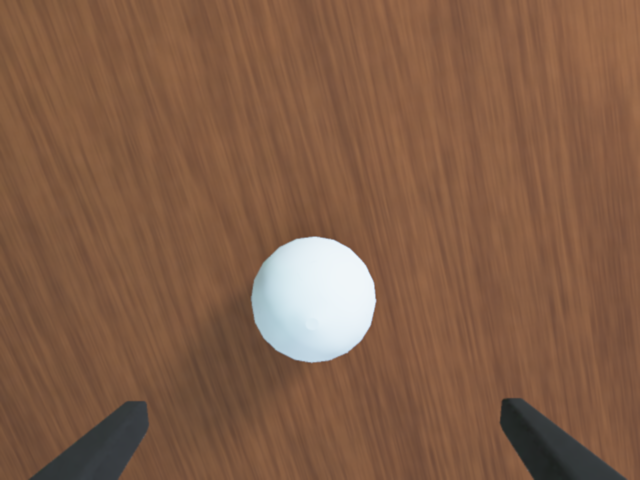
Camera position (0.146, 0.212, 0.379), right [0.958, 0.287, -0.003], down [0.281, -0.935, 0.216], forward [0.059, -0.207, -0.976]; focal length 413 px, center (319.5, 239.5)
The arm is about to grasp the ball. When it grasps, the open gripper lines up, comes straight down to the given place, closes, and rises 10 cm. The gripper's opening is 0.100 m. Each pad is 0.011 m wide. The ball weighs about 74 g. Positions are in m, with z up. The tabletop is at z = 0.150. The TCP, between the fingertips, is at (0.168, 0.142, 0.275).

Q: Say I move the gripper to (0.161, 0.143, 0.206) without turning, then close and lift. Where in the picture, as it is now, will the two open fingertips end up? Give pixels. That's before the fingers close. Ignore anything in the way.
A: (197, 310) and (421, 308)

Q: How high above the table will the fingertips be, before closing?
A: 0.056 m

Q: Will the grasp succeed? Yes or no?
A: No

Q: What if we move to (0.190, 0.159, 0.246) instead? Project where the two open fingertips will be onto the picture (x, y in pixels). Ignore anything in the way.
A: (253, 334) and (541, 332)

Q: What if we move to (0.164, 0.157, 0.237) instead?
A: (186, 311) and (460, 309)
